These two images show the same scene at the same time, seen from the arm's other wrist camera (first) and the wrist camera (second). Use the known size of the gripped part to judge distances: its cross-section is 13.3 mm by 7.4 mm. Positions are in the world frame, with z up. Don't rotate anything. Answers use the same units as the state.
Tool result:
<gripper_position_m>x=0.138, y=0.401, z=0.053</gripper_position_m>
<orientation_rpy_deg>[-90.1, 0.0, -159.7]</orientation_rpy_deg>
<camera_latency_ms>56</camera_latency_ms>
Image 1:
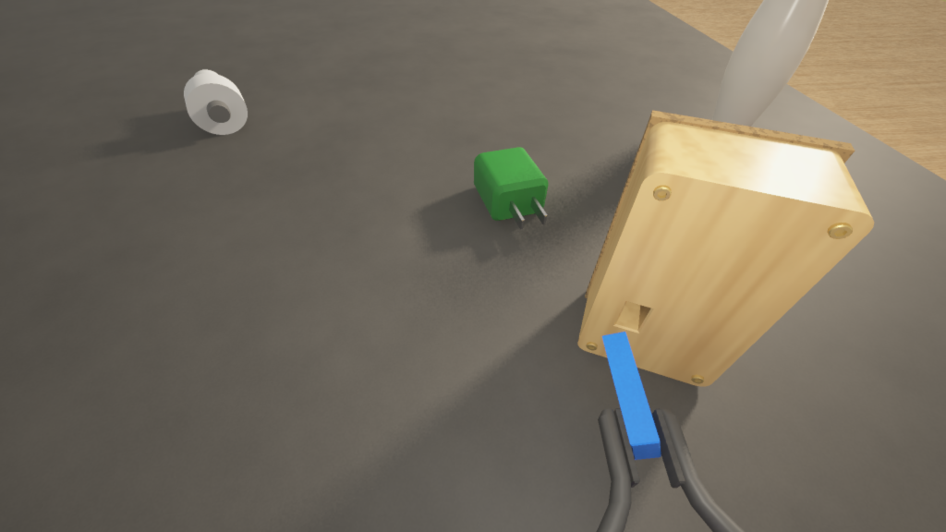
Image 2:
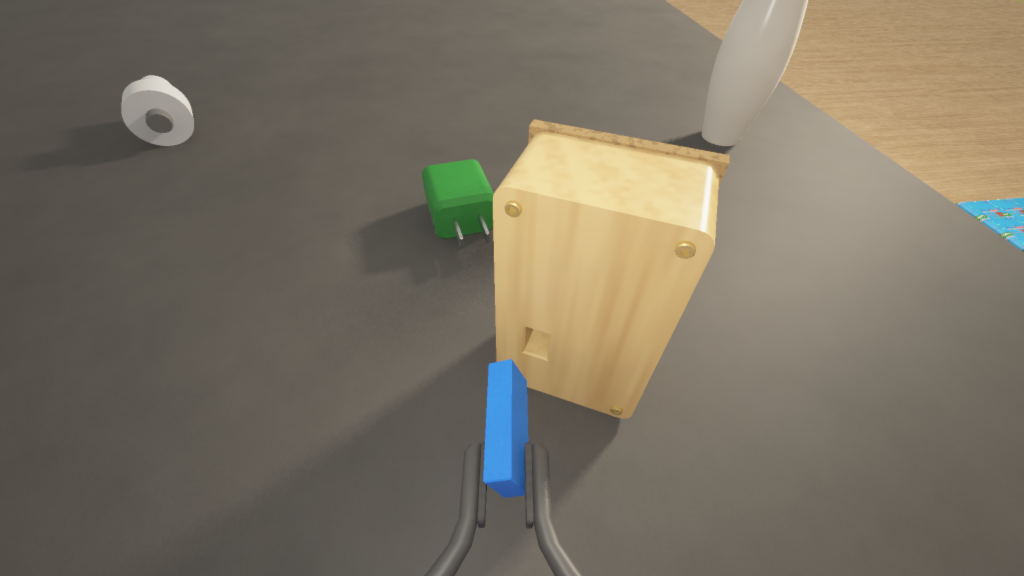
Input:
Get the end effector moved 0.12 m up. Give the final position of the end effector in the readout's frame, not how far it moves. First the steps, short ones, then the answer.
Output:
Now at x=0.138, y=0.401, z=0.053
Move by x=0.000, y=0.000, z=0.120
x: 0.138 + 0.000 = 0.138
y: 0.401 + 0.000 = 0.401
z: 0.053 + 0.120 = 0.173
So: x=0.138, y=0.401, z=0.173
